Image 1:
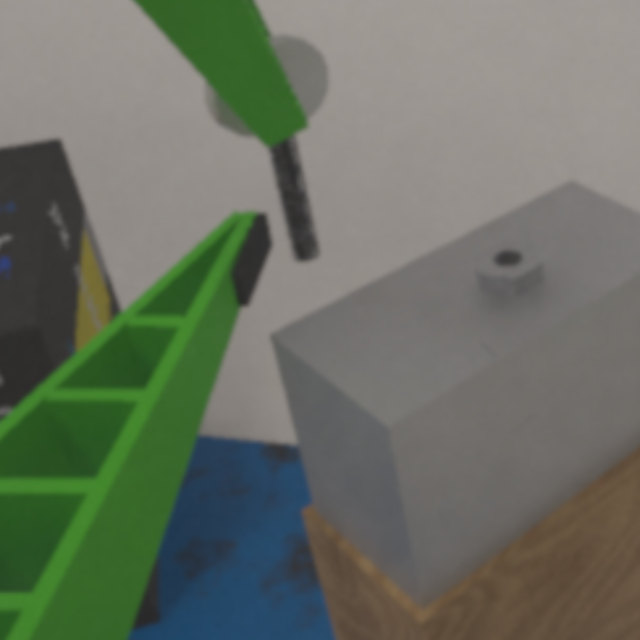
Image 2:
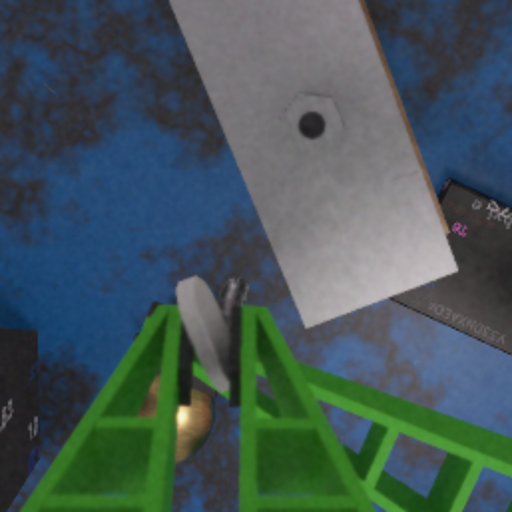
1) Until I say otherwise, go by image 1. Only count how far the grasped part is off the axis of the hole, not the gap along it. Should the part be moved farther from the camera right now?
No
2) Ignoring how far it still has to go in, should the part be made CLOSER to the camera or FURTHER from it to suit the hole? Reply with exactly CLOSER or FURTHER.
CLOSER
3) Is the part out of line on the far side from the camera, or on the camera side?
On the far side from the camera, 7.2 mm.
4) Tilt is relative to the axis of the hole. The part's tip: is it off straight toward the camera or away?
Toward, by 4°.
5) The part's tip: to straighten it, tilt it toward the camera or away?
Away, by 4°.
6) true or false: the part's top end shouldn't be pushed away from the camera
true
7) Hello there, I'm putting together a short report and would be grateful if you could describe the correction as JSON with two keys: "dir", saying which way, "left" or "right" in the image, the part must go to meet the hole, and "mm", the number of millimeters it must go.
{"dir": "right", "mm": 27.4}
